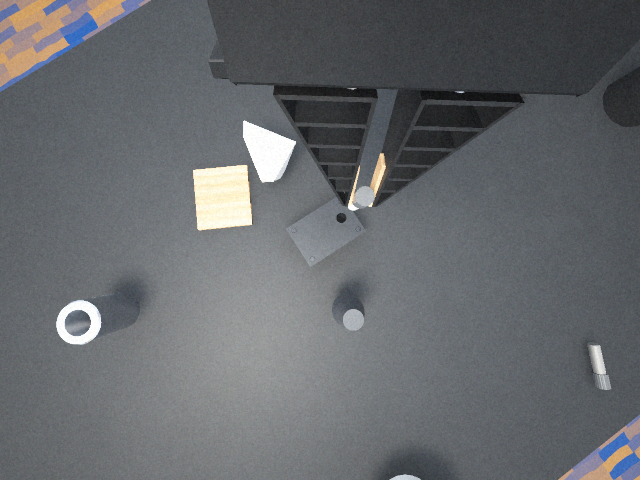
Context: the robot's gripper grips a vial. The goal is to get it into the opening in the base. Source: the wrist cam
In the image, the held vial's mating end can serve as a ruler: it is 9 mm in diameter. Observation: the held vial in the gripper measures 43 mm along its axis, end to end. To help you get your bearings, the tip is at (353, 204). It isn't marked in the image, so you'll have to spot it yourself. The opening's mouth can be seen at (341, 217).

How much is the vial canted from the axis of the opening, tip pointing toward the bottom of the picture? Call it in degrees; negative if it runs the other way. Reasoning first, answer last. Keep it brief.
Tip at (353, 204)
30 mm back along its center line: (360, 199)
If it were straight, that would be at (360, 194)
The difference has a component of 4.5 px toward the bottom of the picture
At about 1.62 px/mm, that's 4.5 / 1.62 = 2.8 mm
Its tail end leans asin(2.8 / 30) = 5° that way, so its tip points toward the top of the picture
=> -5
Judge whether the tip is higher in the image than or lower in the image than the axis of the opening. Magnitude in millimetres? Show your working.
Tip at (353, 204), opening at (341, 217)
Gap along the axis ≈ 59.0 mm
Pushed straight in, it lands at (343, 216)
Its miss has a component of 1.0 px toward the top of the picture
Scale that way ≈ 1.03 px/mm
Offset = 1.0 / 1.03 = 1.0 mm
=> Higher, 1.0 mm
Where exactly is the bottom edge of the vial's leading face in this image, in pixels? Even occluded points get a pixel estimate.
(353, 210)
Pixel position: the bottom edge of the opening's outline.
(341, 222)
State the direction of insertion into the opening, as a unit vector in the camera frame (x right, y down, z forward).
[-0.02, 0.06, 1.00]
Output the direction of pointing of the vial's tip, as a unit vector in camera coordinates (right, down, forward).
[-0.02, -0.03, 1.00]
